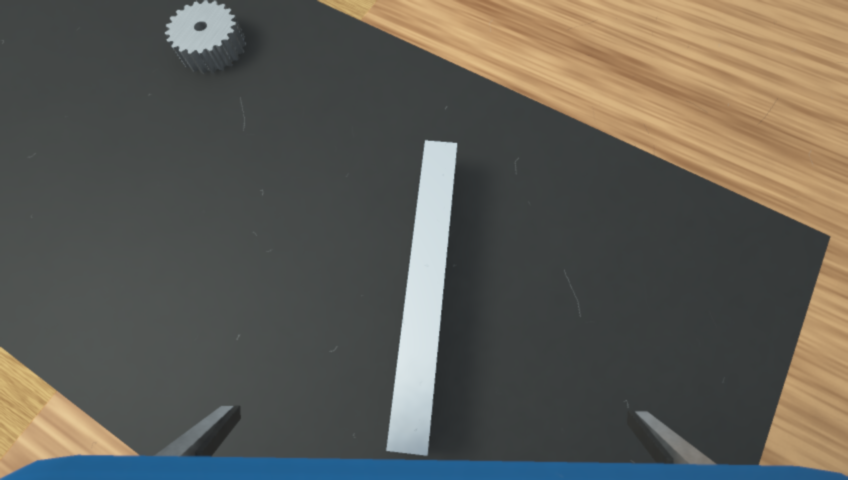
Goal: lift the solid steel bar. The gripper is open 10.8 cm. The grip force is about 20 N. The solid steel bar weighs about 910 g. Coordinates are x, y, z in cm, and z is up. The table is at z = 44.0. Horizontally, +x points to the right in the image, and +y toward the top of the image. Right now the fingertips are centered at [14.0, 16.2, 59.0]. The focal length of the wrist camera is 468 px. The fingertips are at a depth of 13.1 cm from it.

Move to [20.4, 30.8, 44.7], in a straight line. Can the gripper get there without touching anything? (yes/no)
no
